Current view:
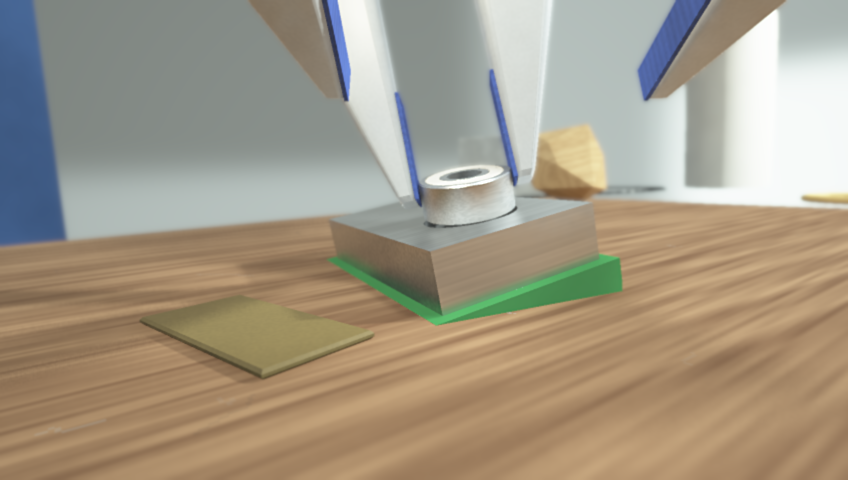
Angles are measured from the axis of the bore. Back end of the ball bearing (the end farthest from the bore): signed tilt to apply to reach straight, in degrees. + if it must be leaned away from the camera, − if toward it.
6°
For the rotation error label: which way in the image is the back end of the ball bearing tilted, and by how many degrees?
Right, 2°
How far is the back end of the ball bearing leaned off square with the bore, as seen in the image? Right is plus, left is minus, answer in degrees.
2°
